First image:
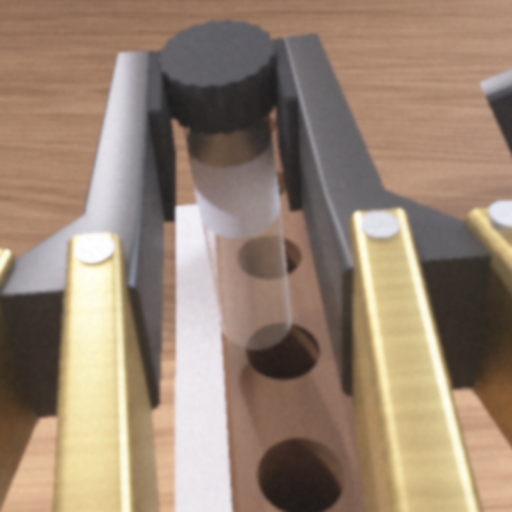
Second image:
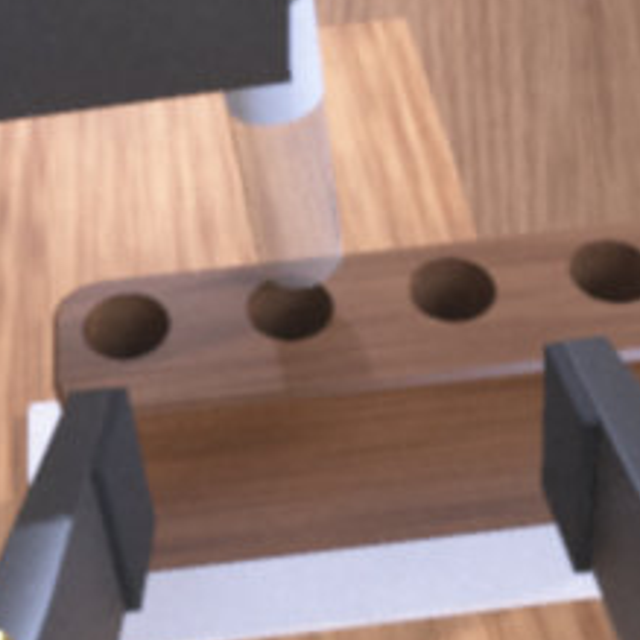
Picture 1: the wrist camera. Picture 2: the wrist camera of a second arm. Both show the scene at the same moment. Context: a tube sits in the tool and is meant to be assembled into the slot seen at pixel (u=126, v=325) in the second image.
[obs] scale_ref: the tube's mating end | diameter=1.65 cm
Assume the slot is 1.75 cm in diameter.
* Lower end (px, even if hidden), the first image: (256, 322)
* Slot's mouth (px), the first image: (300, 475)
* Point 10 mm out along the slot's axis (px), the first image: (298, 444)
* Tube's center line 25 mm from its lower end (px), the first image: (245, 251)
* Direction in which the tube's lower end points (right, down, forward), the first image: [0.16, 0.77, 0.62]
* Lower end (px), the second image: (300, 260)
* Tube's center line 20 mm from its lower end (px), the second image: (287, 179)
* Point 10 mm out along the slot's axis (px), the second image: (118, 290)
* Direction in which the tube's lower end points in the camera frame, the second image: [0.15, 0.57, 0.81]
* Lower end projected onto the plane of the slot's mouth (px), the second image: (300, 285)
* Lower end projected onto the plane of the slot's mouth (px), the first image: (257, 342)
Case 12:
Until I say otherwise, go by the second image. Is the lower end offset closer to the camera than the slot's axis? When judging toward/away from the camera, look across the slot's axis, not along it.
No
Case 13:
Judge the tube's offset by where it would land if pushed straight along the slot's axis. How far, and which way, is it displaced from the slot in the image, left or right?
35.3 mm right
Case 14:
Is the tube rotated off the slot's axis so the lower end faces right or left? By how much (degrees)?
6° right
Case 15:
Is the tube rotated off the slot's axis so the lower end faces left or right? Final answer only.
Right
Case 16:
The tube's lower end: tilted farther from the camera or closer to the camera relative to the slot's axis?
Closer
